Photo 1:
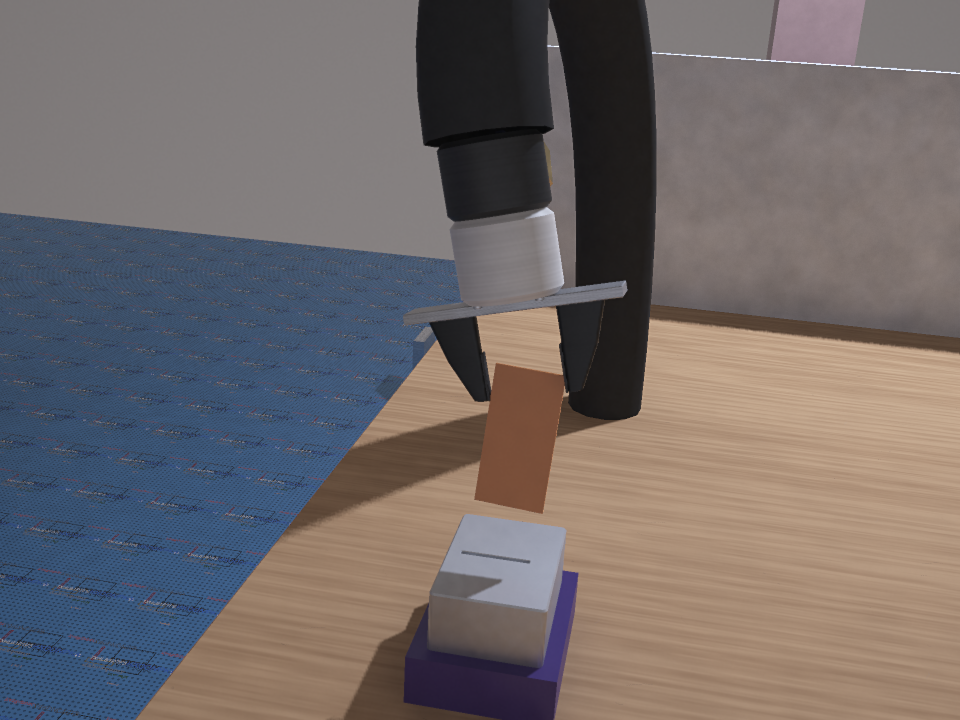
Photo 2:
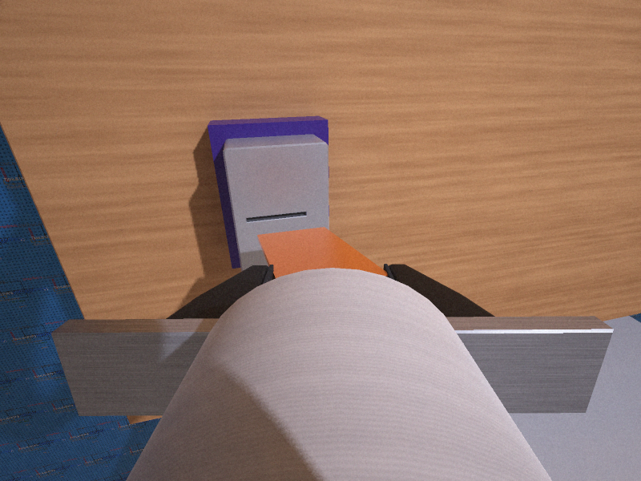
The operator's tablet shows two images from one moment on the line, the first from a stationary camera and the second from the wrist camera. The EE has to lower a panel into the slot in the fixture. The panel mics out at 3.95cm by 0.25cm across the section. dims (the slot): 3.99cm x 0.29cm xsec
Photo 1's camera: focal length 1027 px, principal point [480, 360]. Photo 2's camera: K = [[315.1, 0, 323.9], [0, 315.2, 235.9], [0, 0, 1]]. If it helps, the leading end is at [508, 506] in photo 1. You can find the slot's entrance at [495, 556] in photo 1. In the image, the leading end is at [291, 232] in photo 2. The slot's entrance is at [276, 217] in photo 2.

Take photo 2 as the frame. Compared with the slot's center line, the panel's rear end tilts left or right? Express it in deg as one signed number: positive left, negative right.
-6

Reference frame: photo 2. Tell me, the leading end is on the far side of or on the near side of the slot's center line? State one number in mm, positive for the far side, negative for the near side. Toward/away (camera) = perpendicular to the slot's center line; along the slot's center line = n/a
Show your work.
Photo 2: leading end at [291, 232], slot at [276, 217]
Photo 1: leading end at [508, 506], slot at [495, 556]
Let g be the gap along the axis, d the offset away from photo 2's camera, and s the offset to the right in photo 2
s ≈ 5.6 mm
In photo 2 it looks 11.1 mm out along the axis: 0.39 g + 0.92 d - 0.03 s = 11.1
In photo 1 it looks 28.5 mm out along the axis: 0.86 g - 0.51 d + 0.04 s = 28.5
Solving: g = 32.1 mm, d = -1.4 mm
So: -1.4

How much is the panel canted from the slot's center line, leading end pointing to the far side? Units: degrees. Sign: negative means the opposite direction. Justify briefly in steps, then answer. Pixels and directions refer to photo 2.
Leading end at [291, 232]
50 mm back along its center line: [315, 259]
If it were straight, that would be at [309, 280]
The difference has a component of 15.9 px to the near side
At about 1.91 px/mm, that's 15.9 / 1.91 = 8.3 mm
Its rear end leans asin(8.3 / 50) = 10° that way, so its leading end points to the far side
So: +10

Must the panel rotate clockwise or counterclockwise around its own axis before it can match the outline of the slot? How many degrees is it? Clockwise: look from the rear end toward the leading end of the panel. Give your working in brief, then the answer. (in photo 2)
Across its leading end, its midline runs from [257, 236] to [324, 228]
Matched to the slot, that would run from [257, 237] to [324, 228]
So it's rolled about 1° clockwise
So: 1° counterclockwise
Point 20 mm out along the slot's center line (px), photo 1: [497, 526]
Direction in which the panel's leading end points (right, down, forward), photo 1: [-0.15, 0.97, 0.17]
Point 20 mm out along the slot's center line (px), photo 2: [280, 229]
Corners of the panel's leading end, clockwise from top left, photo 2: [257, 234], [324, 226], [324, 230], [257, 239]
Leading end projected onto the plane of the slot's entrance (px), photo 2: [284, 212]
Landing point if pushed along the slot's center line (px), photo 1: [504, 556]

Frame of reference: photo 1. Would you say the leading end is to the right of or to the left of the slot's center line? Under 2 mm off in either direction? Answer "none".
Right
